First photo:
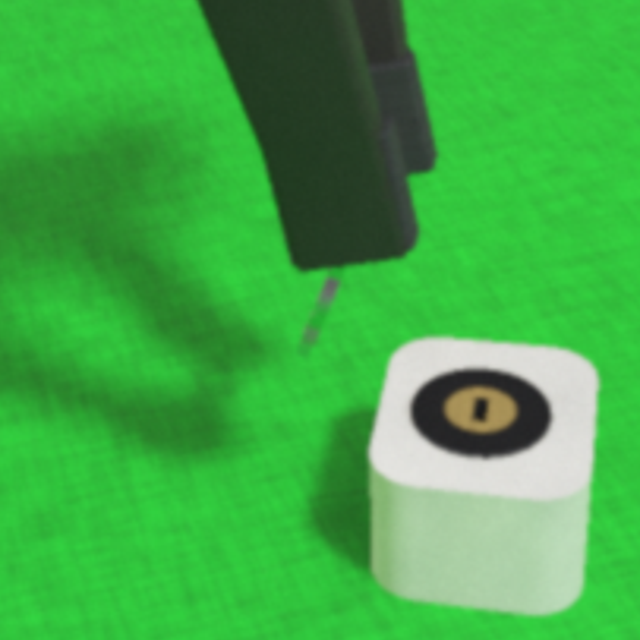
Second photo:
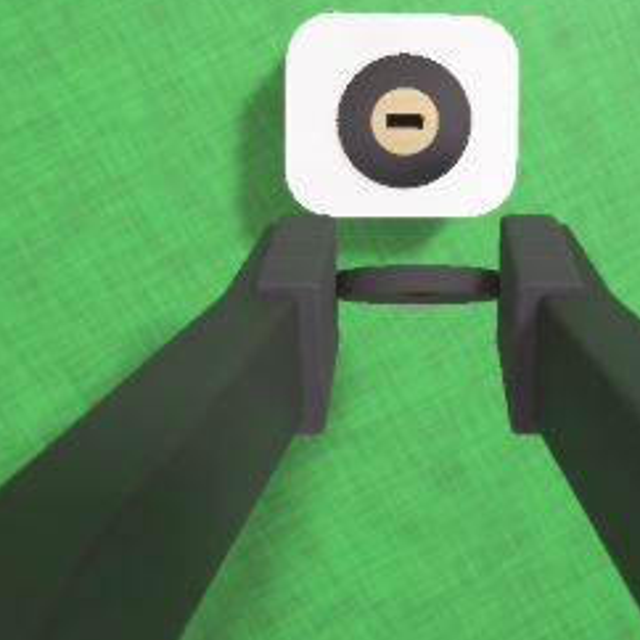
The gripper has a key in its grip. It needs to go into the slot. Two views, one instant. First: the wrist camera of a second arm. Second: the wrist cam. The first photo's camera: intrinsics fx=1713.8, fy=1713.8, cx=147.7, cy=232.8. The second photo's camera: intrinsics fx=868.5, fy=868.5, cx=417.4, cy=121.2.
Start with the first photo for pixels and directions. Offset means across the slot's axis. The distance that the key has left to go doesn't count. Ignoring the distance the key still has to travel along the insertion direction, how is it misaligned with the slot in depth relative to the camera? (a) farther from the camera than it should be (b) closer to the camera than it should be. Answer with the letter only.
a
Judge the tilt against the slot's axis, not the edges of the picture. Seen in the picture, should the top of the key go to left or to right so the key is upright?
left
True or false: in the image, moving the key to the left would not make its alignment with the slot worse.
False
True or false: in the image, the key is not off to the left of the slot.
False
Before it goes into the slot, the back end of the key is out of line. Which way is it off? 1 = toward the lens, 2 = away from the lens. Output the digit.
2
